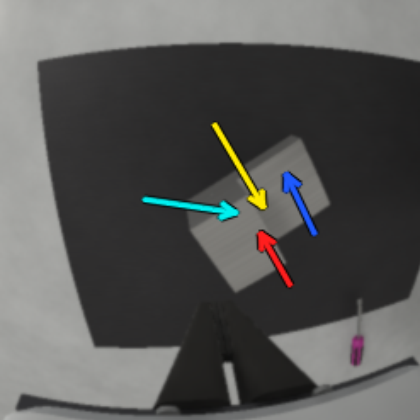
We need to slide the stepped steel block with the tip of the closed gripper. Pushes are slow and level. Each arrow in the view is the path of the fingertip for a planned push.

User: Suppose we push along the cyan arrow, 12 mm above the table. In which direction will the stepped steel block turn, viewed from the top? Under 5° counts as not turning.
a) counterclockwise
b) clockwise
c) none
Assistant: c
